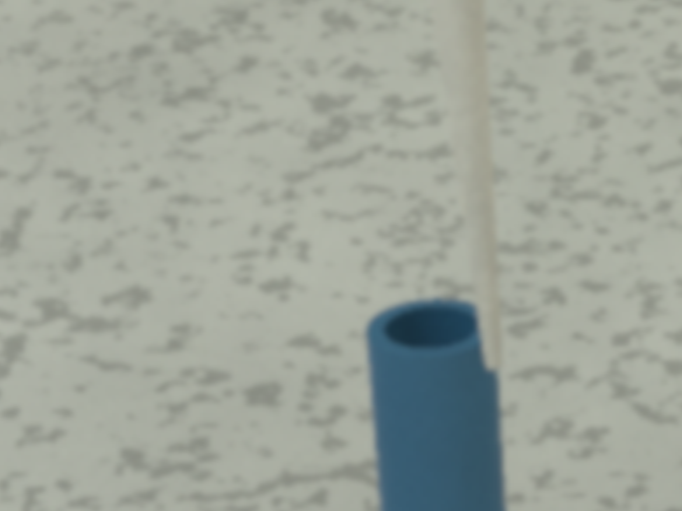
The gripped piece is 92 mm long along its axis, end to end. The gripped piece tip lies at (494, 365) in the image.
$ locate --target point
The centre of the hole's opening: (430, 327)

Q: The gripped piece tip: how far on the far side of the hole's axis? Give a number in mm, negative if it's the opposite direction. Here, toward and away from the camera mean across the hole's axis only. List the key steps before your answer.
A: Tip at (494, 365), hole at (430, 327)
Gap along the axis ≈ 1.3 mm
Pushed straight in, it lands at (495, 381)
Its miss has a component of 58.4 px toward the camera
Scale that way ≈ 6.46 px/mm
Offset = 58.4 / 6.46 = 9.0 mm
=> -9.0
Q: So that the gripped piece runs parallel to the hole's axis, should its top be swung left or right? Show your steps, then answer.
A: Tip at (494, 365)
20 mm back along its center line: (466, 92)
If it were straight, that would be at (478, 91)
The difference has a component of 12.3 px left
At about 15.29 px/mm, that's 12.3 / 15.29 = 0.8 mm
Its top leans asin(0.8 / 20) = 2° that way, so its tip points right
=> right
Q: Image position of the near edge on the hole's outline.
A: (431, 348)
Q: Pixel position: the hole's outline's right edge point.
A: (478, 324)
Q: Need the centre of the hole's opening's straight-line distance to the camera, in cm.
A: 23.7 cm
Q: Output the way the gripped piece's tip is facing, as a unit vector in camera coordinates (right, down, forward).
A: [0.09, 0.83, 0.55]
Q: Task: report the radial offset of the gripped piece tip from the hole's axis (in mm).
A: 10.0 mm
